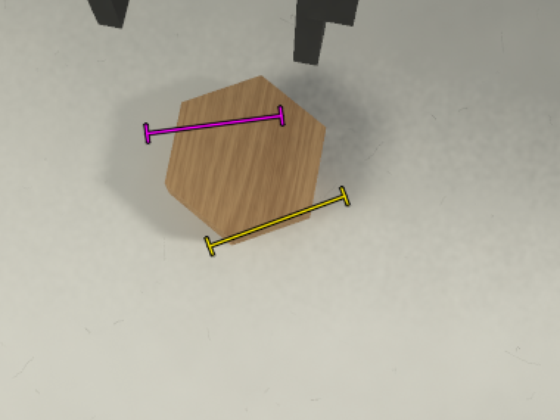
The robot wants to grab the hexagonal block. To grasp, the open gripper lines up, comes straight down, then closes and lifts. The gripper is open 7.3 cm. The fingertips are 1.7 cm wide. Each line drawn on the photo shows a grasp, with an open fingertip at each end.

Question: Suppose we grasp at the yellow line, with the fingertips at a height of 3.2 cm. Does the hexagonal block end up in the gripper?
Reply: No
